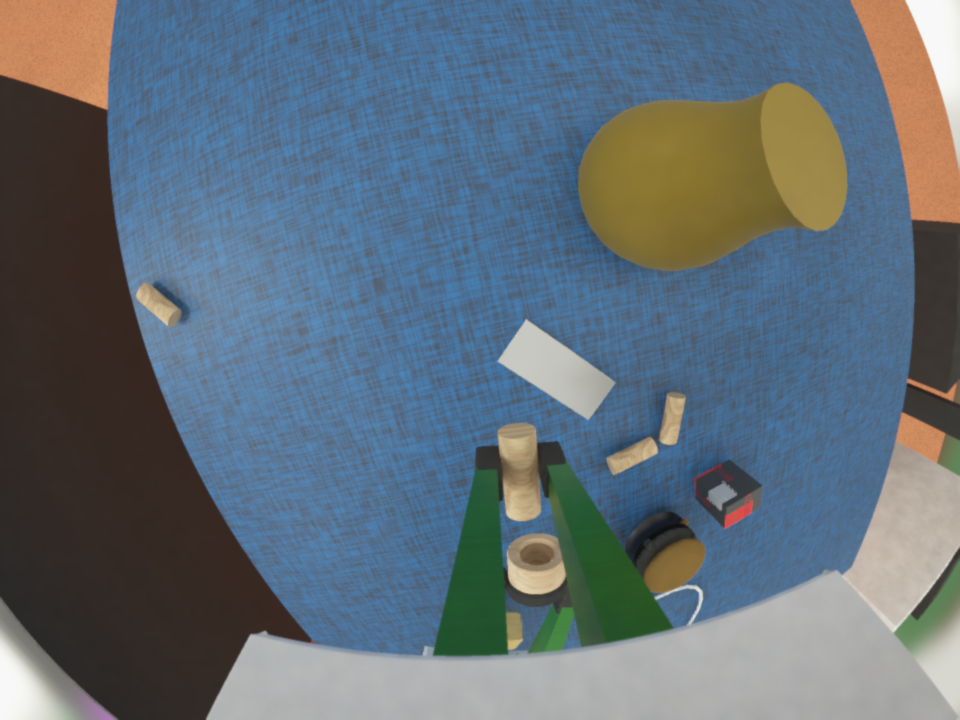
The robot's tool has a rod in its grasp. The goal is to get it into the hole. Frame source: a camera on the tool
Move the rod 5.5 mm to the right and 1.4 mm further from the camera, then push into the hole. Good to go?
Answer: No. Swing the rod's tail end 2.4 deg to the right, pivoting on its tip. Then make that move, and guide it straight in.
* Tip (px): x=523, y=510
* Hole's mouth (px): x=537, y=551
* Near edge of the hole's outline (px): x=537, y=562
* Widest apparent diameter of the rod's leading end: 35 px
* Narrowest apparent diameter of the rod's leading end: 20 px
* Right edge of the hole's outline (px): x=554, y=550
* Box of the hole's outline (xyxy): [519, 540, 554, 562]
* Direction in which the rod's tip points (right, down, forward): [0.12, 0.97, 0.22]
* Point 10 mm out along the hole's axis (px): x=537, y=534
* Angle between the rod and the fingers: 91.3 deg
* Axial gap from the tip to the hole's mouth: 24.5 mm
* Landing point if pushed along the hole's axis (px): x=524, y=553
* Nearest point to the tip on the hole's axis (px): x=536, y=508
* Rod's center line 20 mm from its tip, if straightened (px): x=522, y=469
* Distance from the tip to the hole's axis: 5.6 mm
